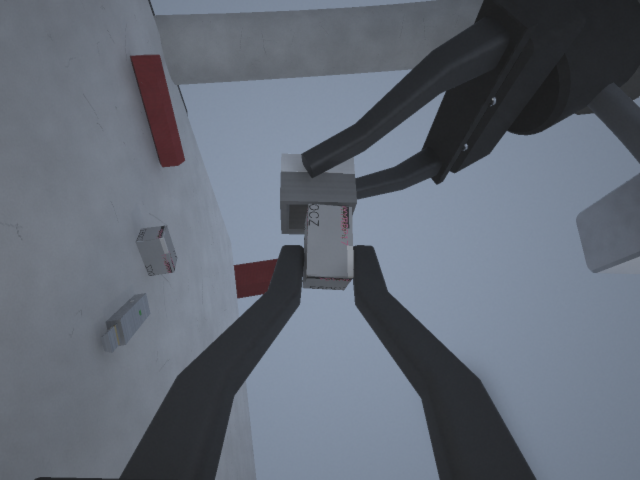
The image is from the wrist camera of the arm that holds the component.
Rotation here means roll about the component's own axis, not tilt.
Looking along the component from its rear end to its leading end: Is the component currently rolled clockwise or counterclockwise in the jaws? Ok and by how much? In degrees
Clockwise, 9 degrees
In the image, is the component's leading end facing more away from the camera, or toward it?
Away
